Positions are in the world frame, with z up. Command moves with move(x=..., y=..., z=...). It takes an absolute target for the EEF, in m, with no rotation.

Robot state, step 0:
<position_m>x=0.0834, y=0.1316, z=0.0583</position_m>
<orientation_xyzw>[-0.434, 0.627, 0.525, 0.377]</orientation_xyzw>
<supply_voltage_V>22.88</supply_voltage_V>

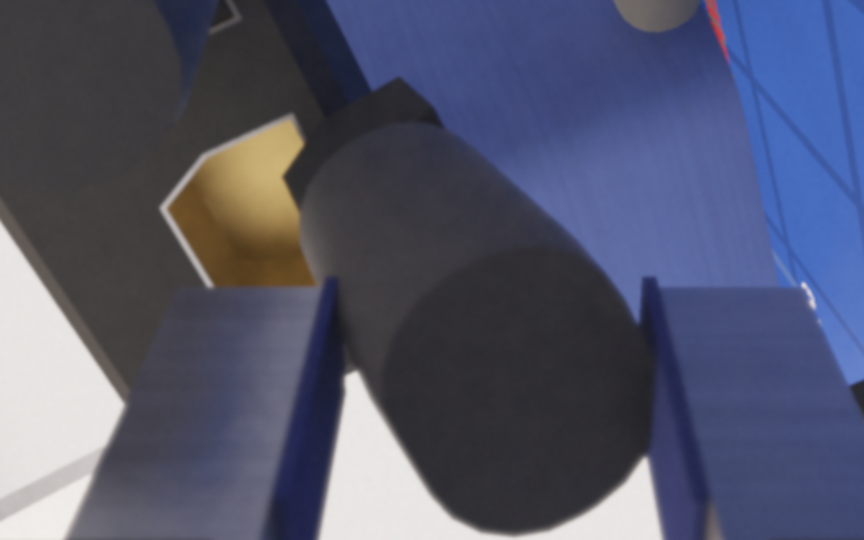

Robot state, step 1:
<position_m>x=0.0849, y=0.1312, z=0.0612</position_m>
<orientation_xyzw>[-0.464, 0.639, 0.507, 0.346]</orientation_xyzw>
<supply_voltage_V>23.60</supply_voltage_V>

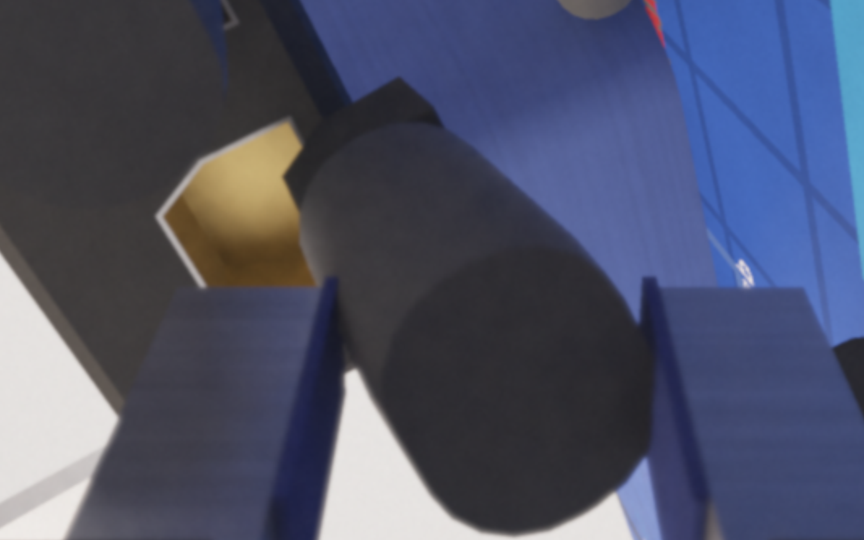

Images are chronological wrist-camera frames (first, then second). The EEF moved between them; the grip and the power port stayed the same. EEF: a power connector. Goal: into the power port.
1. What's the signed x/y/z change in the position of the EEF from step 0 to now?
x=0.0015, y=-0.0004, z=0.0029

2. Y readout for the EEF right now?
0.1312 m
